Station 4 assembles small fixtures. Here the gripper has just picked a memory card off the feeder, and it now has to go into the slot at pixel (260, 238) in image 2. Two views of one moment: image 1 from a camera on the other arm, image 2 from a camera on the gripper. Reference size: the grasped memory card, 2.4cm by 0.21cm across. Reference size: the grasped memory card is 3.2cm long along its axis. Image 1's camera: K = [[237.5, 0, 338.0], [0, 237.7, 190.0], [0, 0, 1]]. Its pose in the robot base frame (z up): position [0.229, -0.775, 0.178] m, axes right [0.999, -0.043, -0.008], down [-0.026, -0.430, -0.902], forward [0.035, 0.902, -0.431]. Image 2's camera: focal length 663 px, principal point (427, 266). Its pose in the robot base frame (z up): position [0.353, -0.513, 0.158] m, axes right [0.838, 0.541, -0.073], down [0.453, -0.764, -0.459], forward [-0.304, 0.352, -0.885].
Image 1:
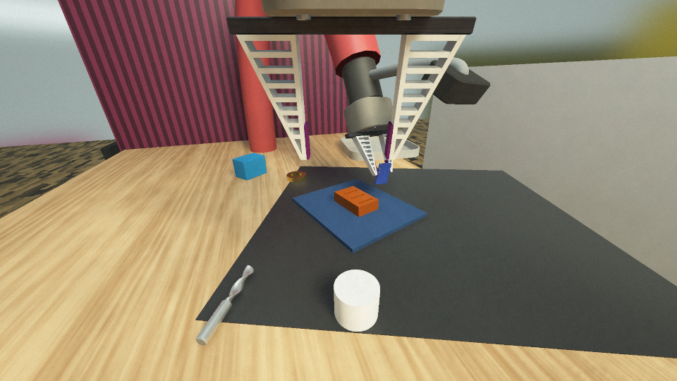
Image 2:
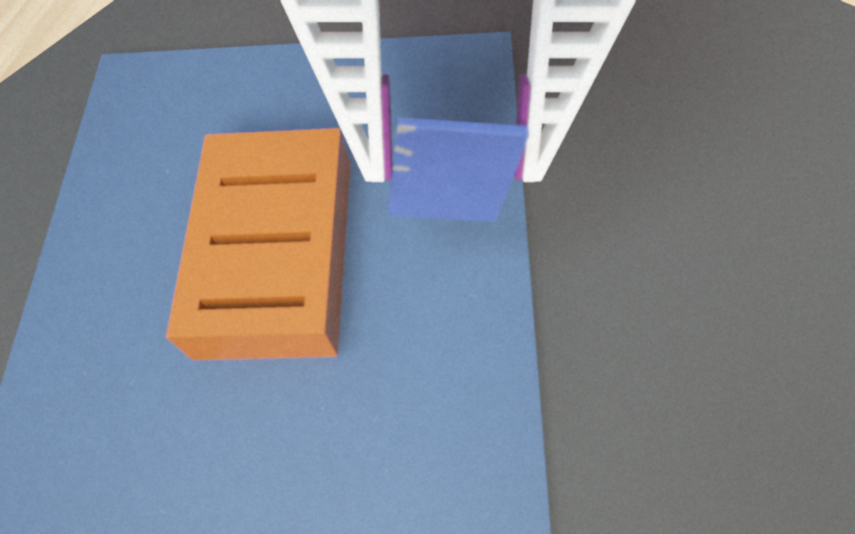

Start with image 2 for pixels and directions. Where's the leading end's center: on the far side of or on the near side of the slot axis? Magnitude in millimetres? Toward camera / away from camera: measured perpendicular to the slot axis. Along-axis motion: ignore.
15.5 mm to the near side
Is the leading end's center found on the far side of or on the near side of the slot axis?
Near side
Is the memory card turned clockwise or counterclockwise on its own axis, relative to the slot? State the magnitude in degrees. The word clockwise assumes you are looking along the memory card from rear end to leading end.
0°
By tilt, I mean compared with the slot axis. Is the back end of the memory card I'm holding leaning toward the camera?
Yes.
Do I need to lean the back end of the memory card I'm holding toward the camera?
No.
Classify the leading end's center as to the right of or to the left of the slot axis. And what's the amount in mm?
41.2 mm right
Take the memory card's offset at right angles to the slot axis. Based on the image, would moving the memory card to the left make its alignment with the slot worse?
No
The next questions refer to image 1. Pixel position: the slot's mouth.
(357, 196)
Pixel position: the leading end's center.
(380, 183)
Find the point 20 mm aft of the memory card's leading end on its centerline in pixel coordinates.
(383, 171)
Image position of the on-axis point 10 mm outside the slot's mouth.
(357, 190)
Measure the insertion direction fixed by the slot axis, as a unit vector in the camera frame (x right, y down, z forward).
[0.01, 0.90, 0.43]
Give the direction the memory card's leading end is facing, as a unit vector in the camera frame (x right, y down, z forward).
[-0.16, 0.92, 0.35]
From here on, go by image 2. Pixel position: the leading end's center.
(441, 215)
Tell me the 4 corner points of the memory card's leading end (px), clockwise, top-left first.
(388, 208), (494, 214), (495, 222), (387, 216)
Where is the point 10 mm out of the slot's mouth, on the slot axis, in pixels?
(246, 216)
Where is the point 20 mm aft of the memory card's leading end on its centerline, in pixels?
(454, 164)
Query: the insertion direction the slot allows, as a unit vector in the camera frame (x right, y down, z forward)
[0.07, 0.46, 0.89]
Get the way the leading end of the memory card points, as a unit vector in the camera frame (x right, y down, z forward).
[-0.11, 0.43, 0.90]
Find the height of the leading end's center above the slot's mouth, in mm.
8.6
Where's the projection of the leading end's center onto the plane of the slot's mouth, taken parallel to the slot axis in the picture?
(443, 234)
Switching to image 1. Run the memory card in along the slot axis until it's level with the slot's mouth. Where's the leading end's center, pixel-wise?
(380, 188)
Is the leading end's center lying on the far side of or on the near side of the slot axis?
Far side
